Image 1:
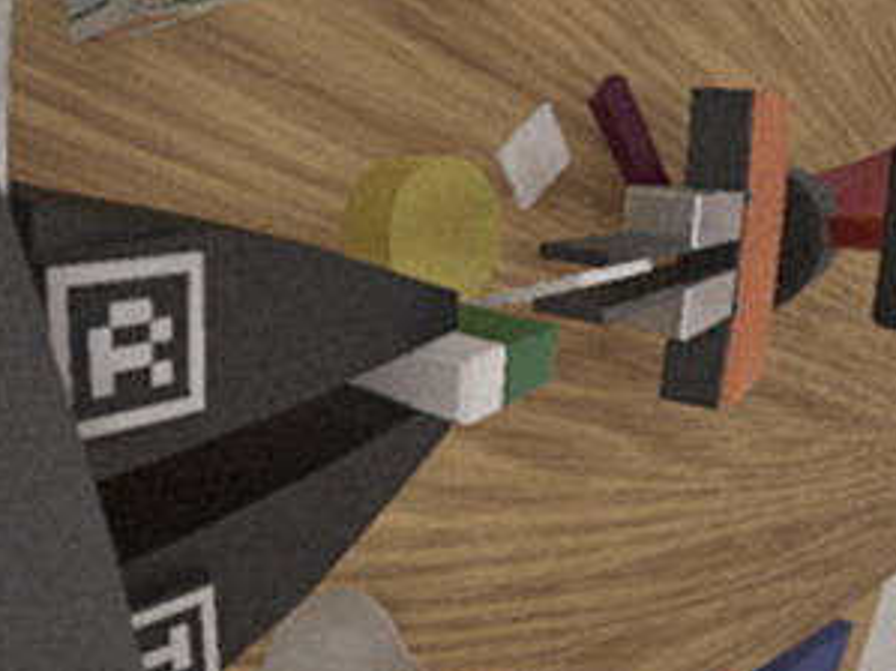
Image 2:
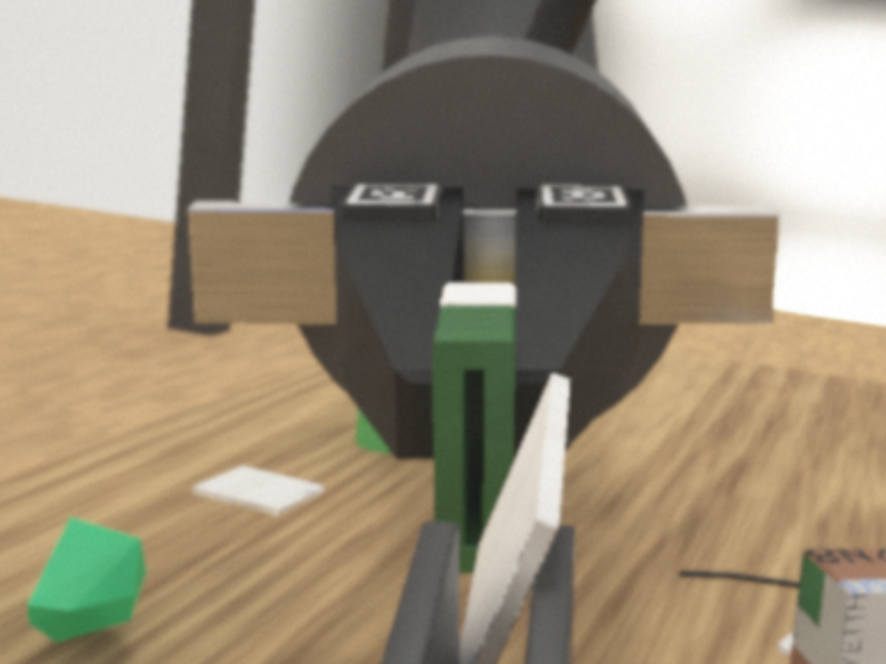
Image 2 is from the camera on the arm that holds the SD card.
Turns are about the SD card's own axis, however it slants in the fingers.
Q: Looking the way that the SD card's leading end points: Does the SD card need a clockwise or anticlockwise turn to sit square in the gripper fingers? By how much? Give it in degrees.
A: anticlockwise, 21 degrees
